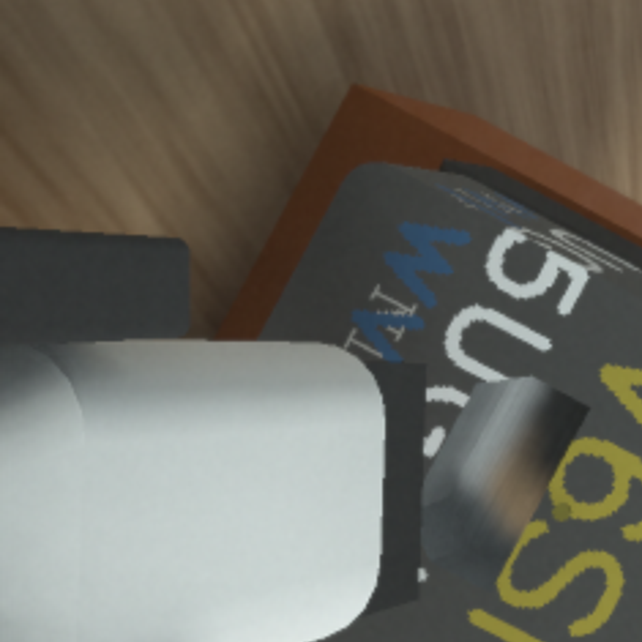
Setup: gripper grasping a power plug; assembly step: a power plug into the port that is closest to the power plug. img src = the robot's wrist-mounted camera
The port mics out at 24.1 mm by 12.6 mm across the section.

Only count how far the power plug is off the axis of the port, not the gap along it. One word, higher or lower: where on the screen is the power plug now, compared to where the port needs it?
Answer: higher

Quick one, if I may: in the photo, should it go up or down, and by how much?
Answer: Down, 4 mm

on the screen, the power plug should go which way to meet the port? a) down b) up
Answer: a

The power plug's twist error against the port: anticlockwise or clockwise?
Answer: The twist error is anticlockwise.

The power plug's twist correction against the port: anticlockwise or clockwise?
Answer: The twist correction is clockwise.

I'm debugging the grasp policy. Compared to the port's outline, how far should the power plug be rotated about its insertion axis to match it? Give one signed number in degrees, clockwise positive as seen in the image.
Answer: 29°

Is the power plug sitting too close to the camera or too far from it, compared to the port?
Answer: Too far

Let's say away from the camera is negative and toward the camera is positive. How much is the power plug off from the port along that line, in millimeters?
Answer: -4 mm

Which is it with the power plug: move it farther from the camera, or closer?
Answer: Move it closer to the camera, 4 mm.

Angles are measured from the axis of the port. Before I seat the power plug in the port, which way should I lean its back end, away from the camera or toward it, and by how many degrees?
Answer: Toward the camera, by 6 degrees.

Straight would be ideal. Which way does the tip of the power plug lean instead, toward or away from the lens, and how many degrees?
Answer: Toward the lens, 6°

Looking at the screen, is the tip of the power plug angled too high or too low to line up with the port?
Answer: Too low

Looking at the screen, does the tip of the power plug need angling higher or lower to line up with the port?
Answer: Higher
